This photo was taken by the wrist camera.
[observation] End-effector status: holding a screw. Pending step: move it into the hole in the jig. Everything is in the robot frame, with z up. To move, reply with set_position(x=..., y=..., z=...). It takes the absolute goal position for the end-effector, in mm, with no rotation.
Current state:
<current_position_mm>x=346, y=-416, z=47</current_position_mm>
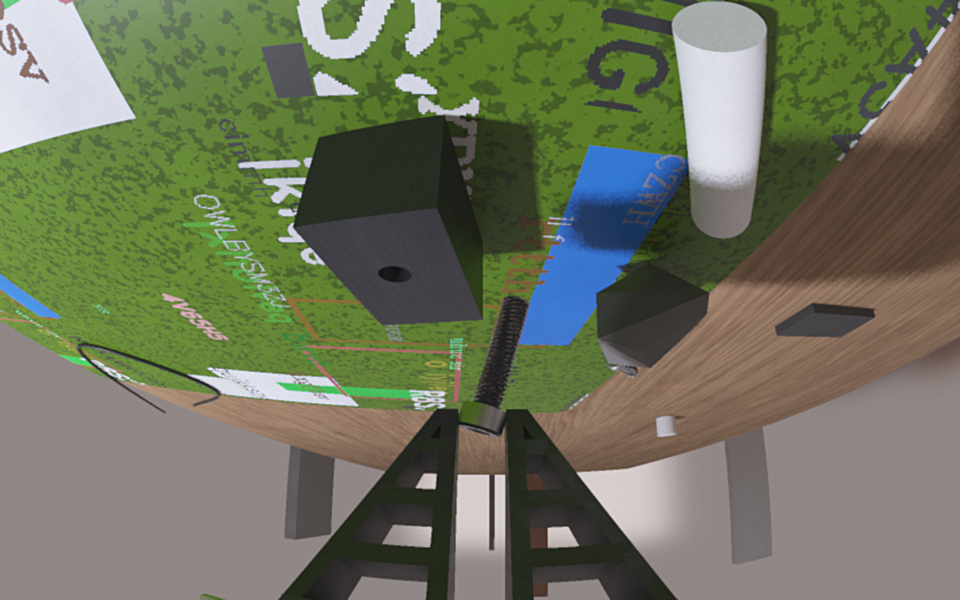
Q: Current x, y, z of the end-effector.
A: x=346, y=-416, z=47

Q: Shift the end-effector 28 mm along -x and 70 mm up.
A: set_position(x=318, y=-416, z=117)

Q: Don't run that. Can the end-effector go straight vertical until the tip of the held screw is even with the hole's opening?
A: set_position(x=346, y=-416, z=46)
